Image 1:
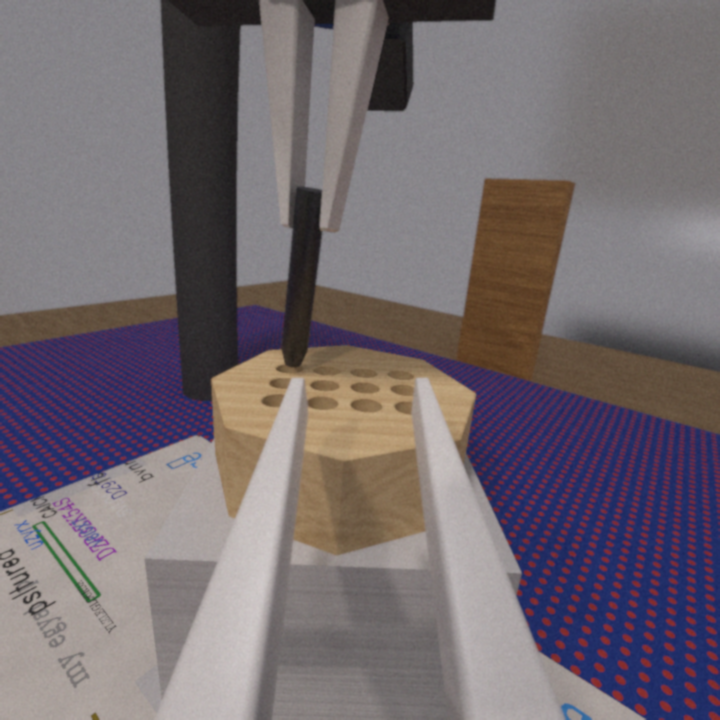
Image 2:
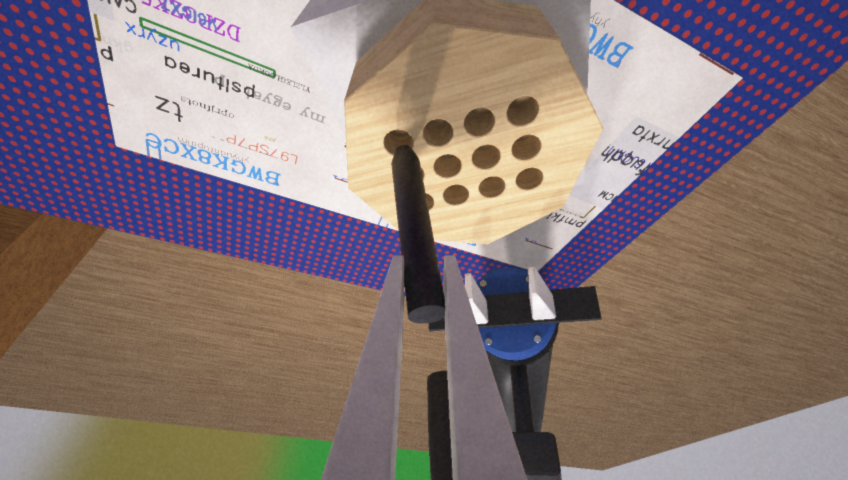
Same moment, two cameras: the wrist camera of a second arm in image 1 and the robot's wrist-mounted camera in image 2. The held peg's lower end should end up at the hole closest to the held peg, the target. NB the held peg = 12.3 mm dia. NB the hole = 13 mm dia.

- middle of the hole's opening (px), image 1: [289, 368]
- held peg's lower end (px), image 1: [292, 363]
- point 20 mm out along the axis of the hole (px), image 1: [290, 328]
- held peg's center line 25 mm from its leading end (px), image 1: [298, 314]
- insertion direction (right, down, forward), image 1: [-0.07, 0.94, 0.34]
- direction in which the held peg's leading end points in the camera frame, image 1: [-0.17, 0.88, 0.45]
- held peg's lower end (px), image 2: [403, 152]
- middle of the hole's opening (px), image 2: [398, 143]
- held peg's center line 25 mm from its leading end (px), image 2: [409, 193]
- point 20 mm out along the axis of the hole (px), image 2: [396, 171]
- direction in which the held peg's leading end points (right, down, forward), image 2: [-0.13, -0.79, 0.60]
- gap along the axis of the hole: 3 mm
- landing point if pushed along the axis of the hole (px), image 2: [404, 147]
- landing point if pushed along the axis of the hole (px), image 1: [292, 370]
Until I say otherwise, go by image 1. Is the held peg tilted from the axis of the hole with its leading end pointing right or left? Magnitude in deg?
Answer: 4 degrees left
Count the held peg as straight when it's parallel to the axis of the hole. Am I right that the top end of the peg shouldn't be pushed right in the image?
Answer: Yes
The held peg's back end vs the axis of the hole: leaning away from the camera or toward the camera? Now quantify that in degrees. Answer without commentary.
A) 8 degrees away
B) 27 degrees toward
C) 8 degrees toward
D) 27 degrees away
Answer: C
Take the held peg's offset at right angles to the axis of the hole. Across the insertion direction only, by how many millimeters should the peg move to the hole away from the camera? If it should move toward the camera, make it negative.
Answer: +3 mm
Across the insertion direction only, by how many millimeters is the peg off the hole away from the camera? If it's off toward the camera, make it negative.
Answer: -3 mm
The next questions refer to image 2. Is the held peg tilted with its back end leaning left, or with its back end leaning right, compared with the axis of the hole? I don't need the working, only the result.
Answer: right
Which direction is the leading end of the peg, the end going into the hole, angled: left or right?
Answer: left
